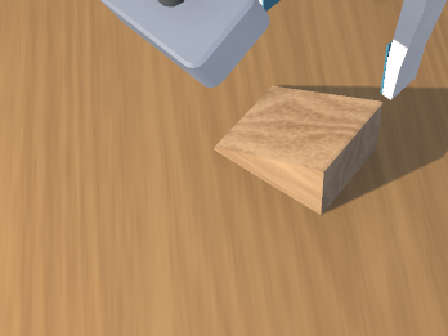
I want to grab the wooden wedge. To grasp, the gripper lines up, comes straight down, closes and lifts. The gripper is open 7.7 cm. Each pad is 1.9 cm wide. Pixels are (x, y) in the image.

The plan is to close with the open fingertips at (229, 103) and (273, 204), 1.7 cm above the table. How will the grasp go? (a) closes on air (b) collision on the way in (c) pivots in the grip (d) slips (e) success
d
